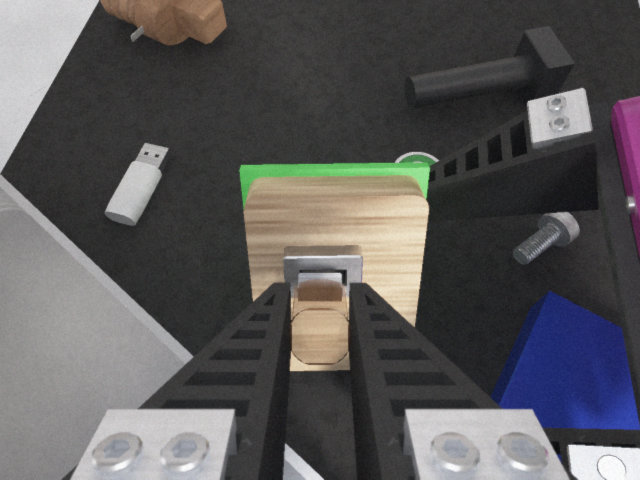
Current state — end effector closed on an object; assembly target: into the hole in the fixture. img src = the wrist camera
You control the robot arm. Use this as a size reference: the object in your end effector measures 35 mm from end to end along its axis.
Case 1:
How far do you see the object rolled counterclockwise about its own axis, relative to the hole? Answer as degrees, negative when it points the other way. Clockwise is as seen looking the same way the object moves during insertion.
-1

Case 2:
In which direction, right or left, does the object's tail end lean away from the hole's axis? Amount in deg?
0 deg

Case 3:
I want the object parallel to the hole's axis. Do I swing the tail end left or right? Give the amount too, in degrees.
0 deg

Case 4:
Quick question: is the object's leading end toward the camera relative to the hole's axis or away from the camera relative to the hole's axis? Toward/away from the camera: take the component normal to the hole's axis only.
Toward

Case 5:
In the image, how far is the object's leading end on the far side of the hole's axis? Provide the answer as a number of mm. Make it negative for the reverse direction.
-1.4

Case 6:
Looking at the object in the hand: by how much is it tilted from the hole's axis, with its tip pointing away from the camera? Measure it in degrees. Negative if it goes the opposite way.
+7

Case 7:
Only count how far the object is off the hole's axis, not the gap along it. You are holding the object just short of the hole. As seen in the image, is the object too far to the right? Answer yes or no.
No

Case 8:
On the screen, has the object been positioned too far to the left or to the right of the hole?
It has been positioned too far to the left.
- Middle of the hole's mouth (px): [323, 278]
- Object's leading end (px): [319, 279]
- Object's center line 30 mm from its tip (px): [319, 341]
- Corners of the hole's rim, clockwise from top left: [301, 271], [345, 270], [345, 284], [301, 285]
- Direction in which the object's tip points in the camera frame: [0.00, -0.42, 0.91]
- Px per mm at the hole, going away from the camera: 2.7
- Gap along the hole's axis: 2.5 mm
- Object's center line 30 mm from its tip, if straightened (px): [321, 353]
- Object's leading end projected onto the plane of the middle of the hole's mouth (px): [319, 274]
